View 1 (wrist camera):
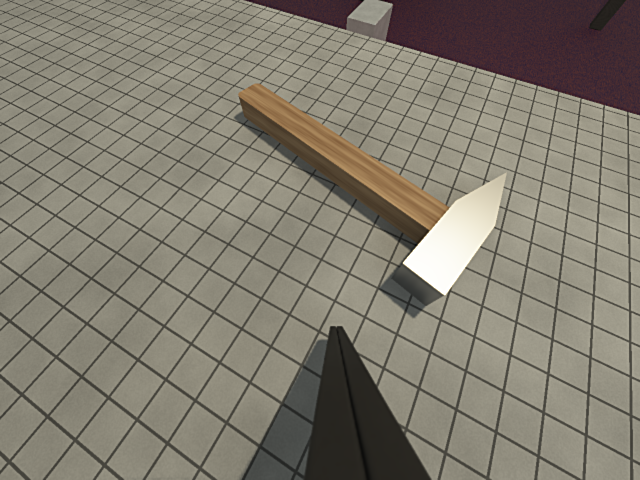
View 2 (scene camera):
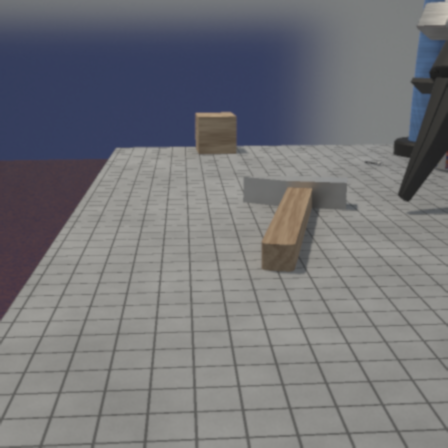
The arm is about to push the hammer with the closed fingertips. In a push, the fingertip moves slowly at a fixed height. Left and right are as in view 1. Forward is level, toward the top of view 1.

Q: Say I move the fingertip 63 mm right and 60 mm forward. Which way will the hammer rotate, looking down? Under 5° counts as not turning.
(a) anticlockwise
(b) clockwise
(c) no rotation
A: c

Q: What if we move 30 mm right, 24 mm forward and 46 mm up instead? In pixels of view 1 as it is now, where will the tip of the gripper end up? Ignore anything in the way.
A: (418, 258)
